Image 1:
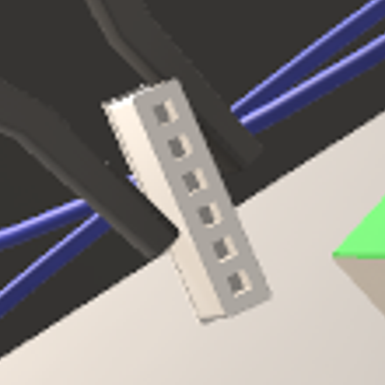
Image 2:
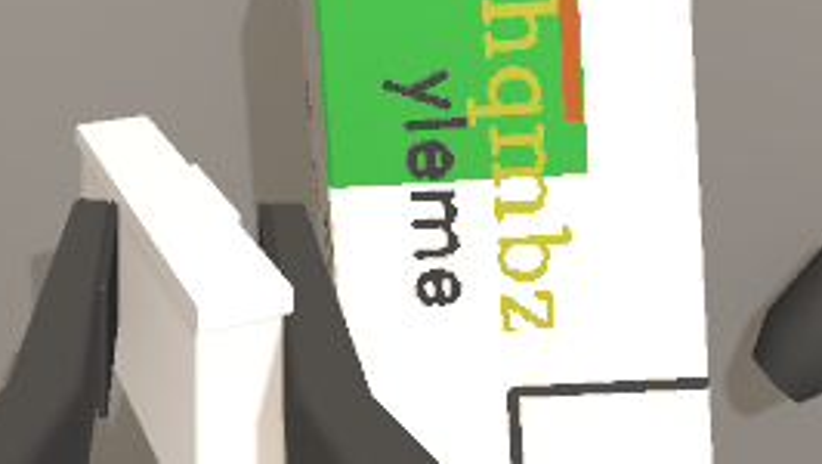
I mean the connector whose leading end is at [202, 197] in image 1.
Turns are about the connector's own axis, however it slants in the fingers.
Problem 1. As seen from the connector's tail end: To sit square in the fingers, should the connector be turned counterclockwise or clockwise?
Clockwise

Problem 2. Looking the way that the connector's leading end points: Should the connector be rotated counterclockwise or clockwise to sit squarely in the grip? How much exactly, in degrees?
Clockwise, 21 degrees
